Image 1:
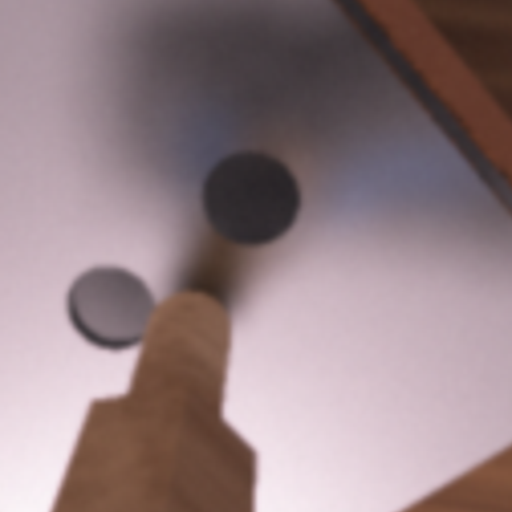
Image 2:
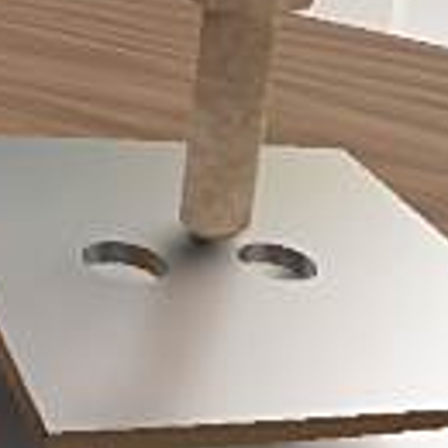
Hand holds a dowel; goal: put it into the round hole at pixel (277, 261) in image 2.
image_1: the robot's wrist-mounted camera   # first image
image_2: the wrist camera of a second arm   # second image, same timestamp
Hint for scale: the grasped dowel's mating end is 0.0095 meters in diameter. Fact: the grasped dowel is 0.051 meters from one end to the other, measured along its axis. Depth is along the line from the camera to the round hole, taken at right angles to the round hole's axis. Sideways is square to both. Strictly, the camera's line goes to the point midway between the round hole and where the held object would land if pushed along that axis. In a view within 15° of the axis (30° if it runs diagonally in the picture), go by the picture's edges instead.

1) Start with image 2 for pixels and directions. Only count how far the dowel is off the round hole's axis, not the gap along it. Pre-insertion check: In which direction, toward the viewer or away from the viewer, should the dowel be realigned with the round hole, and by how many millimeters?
Toward the viewer, 2.9 mm

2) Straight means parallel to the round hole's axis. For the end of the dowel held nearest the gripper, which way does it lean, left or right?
left

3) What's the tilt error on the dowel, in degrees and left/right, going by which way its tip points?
4.8° right

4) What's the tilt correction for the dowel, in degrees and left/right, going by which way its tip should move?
4.8° left

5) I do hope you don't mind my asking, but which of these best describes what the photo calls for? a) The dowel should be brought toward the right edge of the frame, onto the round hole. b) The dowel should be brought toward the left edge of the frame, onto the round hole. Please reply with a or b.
a
